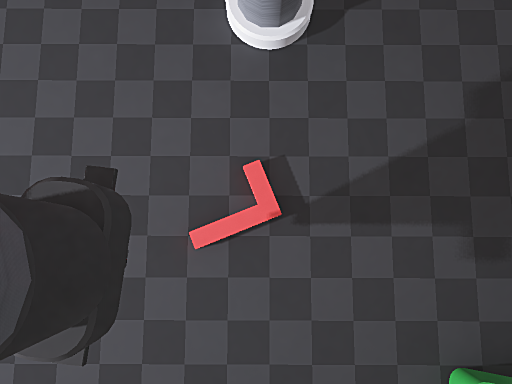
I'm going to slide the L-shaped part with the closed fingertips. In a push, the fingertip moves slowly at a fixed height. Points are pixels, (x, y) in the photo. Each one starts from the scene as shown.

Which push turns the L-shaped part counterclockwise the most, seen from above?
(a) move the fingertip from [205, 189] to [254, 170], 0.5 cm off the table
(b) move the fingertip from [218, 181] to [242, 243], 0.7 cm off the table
(b)

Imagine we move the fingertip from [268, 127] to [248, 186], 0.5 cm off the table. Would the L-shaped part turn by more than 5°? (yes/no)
no

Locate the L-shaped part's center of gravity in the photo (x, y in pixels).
[243, 210]
